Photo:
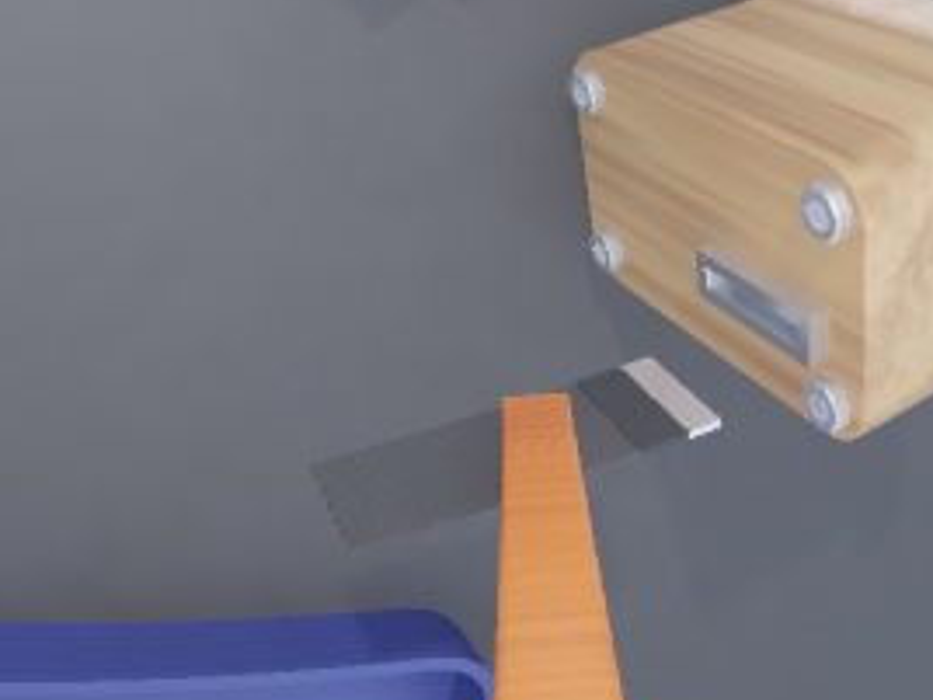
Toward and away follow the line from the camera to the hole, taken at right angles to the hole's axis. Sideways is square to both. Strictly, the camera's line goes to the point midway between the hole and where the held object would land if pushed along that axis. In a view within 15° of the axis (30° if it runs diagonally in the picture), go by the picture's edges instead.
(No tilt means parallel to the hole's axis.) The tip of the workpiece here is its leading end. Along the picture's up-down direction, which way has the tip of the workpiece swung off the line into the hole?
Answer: Downward
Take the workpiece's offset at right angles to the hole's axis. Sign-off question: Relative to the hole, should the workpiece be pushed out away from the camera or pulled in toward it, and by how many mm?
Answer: In toward the camera, 4.2 mm
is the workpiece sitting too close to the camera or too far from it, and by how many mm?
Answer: too far from the camera, 4.2 mm
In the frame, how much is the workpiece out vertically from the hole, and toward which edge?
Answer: 5.3 mm, toward the bottom edge
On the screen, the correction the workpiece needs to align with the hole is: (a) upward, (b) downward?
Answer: (a) upward
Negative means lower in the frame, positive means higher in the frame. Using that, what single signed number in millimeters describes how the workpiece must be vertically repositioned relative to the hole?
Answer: +5.3 mm
